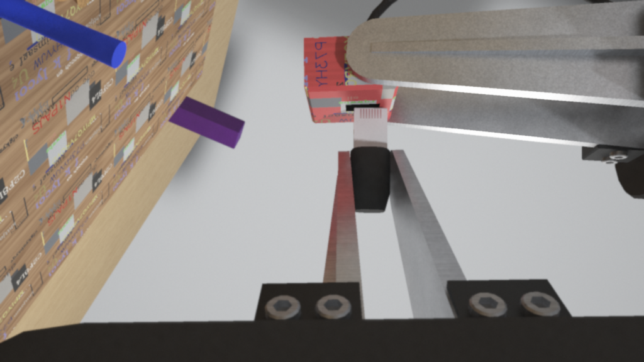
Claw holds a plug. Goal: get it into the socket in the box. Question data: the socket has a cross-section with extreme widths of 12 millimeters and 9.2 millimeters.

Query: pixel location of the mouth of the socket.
(362, 107)
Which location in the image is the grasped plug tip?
(370, 110)
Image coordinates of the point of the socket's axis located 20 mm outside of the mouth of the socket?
(364, 162)
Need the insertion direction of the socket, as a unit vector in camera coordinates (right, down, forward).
[-0.02, -0.98, 0.19]
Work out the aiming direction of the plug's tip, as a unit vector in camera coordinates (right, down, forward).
[0.03, -0.98, 0.17]
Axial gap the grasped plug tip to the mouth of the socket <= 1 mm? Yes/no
yes
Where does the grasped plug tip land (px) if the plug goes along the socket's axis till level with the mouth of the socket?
(370, 108)
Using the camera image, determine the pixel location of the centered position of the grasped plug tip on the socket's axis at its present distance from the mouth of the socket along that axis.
(362, 109)
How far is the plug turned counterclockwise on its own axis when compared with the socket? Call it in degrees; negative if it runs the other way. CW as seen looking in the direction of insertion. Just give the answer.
-1
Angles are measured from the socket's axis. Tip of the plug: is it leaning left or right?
Right.
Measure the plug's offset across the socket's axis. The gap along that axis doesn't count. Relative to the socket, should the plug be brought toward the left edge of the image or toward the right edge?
It should be brought toward the left edge.
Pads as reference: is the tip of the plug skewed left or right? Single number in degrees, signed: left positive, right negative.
-2
